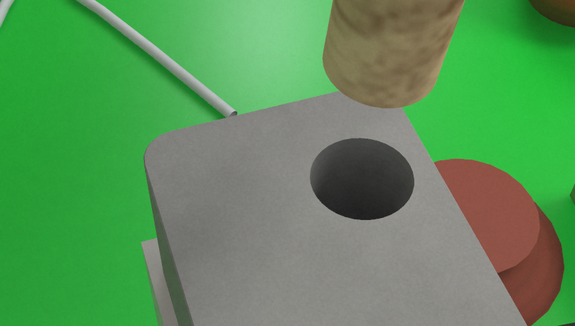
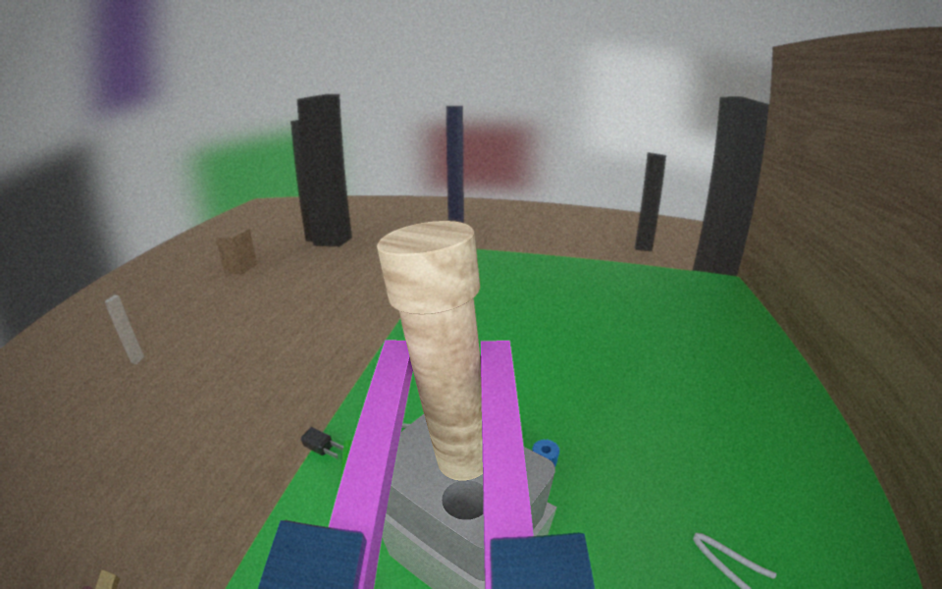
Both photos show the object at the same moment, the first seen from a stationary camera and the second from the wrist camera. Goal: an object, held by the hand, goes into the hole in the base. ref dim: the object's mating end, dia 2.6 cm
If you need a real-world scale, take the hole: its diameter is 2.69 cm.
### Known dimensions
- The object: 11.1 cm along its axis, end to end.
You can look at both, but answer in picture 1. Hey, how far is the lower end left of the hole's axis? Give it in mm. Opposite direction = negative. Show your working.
Lower end at (378, 69), hole at (361, 177)
Gap along the axis ≈ 37.7 mm
Pushed straight in, it lands at (364, 174)
Its miss has a component of 2.2 px right
Scale that way ≈ 3.9 px/mm
Offset = 2.2 / 3.9 = 0.6 mm
=> -0.6
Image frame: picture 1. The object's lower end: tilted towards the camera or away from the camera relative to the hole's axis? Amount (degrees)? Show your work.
If it were straight, the object would be seen about 46° from end-on
It's seen about 44° from end-on
Its tail end leans 46 - 44 = 2° towards the camera, so its lower end points away from the camera
=> 2° away
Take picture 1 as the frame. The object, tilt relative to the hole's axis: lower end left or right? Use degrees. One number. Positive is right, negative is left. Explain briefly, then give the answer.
Lower end at (378, 69)
10 mm back along its center line: (387, 38)
If it were straight, that would be at (383, 36)
The difference has a component of 4.2 px right
At about 4.67 px/mm, that's 4.2 / 4.67 = 0.9 mm
Its tail end leans asin(0.9 / 10) = 5° that way, so its lower end points left
=> -5
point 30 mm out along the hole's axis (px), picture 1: (372, 96)
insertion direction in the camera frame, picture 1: [-0.01, 0.63, 0.77]
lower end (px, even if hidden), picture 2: (464, 461)
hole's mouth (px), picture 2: (466, 499)
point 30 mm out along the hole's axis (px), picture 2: (465, 468)
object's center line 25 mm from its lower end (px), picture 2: (458, 426)
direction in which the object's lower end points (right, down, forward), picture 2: [0.10, 0.87, 0.48]
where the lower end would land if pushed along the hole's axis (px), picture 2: (466, 501)
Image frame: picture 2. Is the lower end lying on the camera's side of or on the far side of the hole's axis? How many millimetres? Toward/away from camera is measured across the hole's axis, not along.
1.3 mm to the camera's side
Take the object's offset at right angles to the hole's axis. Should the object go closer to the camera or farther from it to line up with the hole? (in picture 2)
Farther
